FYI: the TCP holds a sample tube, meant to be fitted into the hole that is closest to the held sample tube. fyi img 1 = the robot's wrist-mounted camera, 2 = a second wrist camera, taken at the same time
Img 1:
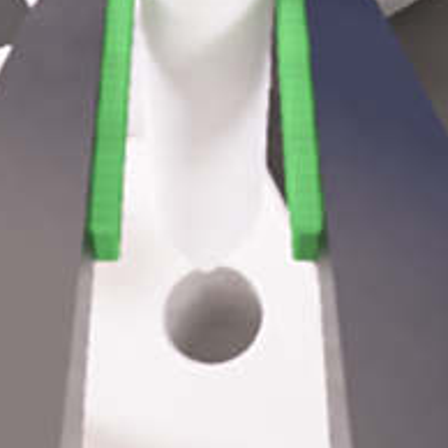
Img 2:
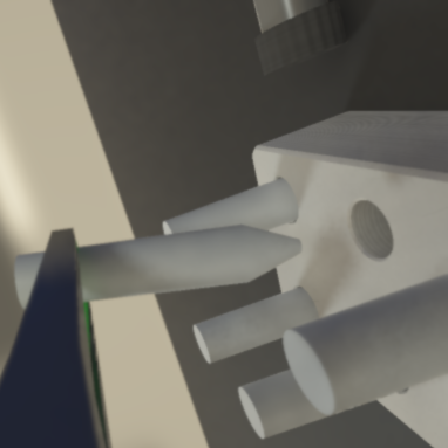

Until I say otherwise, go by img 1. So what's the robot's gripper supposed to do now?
Tilt the sample tube's rear end 10 degrees left and 10 degrees to the near side, pivoting on its tip. Move the sample tube 1.4 mm left and 1.9 mm to the near side. Then slide it straight in.
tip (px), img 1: [205, 259]
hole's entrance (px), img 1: [213, 312]
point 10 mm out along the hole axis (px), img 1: [205, 290]
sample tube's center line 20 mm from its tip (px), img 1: [205, 173]
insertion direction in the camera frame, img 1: [0.11, 0.55, 0.83]
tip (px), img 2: [299, 246]
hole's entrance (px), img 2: [368, 230]
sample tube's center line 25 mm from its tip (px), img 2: [196, 259]
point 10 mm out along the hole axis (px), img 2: [329, 244]
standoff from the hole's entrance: 16.3 mm
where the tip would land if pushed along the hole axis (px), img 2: [363, 222]
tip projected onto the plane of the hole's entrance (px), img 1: [217, 297]
